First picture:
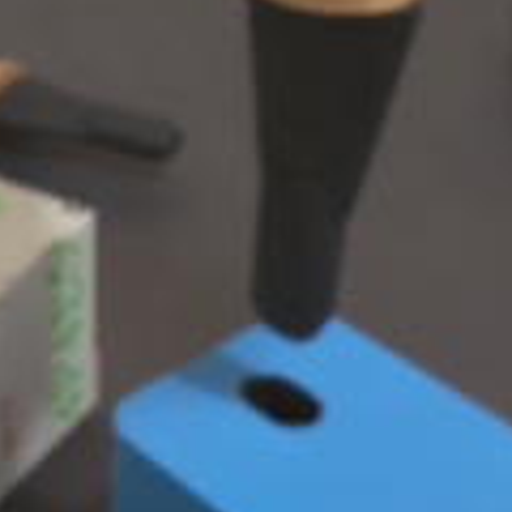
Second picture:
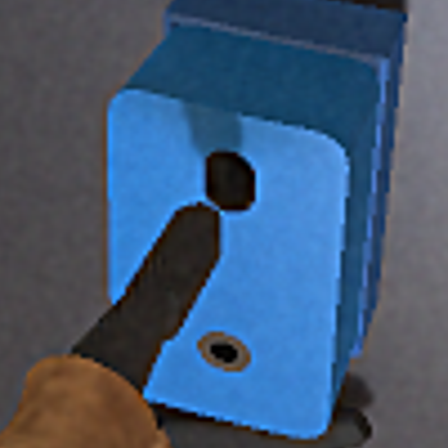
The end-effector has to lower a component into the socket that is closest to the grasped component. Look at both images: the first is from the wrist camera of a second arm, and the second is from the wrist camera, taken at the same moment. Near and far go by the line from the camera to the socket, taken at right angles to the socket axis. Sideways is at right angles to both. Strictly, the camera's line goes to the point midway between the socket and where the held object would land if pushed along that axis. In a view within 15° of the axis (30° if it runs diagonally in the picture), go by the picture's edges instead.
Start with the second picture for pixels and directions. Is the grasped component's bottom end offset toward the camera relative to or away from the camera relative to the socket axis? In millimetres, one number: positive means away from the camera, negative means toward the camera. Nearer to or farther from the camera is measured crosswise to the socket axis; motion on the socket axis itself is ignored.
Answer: 0.0

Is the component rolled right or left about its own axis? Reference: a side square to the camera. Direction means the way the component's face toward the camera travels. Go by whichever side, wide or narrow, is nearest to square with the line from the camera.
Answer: Left
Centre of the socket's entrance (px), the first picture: (281, 400)
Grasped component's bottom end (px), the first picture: (289, 325)
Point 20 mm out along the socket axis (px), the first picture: (298, 251)
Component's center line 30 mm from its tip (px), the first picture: (318, 65)
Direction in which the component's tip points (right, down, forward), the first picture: [0.01, 0.75, 0.66]
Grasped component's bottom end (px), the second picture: (204, 223)
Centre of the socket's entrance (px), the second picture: (229, 182)
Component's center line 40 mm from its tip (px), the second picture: (85, 421)
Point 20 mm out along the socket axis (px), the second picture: (180, 264)
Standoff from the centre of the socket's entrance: 10.5 mm
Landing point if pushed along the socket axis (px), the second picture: (228, 182)
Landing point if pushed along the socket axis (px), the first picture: (280, 400)
